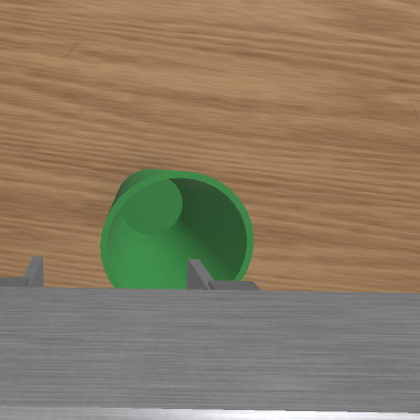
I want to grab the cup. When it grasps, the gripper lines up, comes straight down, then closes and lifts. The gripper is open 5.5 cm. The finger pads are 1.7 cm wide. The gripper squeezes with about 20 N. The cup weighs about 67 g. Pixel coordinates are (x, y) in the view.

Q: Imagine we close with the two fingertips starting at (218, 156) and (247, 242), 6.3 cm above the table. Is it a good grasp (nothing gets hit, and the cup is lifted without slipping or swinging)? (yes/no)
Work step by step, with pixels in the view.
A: Way in: clear.
The fingers overlap it by 3.1 cm from their tips.
They only catch its edge, so the first finger pushes it aside.
Answer: no
